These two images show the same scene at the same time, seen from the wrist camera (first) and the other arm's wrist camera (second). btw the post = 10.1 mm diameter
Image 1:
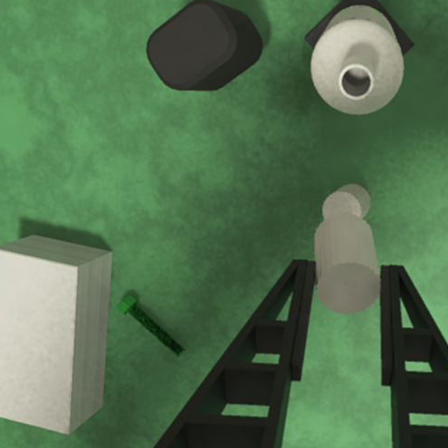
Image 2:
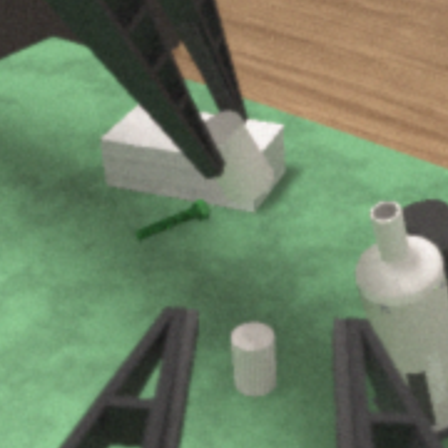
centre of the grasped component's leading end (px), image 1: (343, 237)
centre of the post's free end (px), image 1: (356, 82)
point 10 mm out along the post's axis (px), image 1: (355, 88)
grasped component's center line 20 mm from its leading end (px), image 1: (347, 278)
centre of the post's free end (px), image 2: (385, 211)
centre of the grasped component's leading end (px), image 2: (250, 183)
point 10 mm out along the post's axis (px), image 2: (379, 187)
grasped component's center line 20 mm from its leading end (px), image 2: (222, 140)
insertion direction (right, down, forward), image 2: [0.24, 0.70, 0.68]
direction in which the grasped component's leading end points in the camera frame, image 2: [0.40, 0.62, 0.67]
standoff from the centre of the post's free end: 11.9 mm
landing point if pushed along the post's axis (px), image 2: (259, 210)
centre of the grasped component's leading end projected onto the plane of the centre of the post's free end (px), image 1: (344, 222)
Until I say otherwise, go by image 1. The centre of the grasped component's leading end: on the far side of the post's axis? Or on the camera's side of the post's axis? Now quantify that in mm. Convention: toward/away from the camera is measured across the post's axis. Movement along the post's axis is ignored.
far side, 43.4 mm
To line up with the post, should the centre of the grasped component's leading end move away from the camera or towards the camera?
towards
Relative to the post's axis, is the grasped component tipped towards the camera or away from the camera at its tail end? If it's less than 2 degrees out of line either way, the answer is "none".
away
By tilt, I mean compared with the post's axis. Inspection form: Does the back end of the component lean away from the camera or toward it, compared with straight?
The back end leans 9° away from the camera.
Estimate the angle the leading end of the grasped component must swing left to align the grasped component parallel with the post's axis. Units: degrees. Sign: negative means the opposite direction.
-6
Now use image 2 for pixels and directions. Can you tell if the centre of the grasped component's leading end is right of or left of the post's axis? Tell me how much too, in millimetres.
left, 39.2 mm
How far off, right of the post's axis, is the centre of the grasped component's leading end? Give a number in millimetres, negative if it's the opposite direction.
-39.2
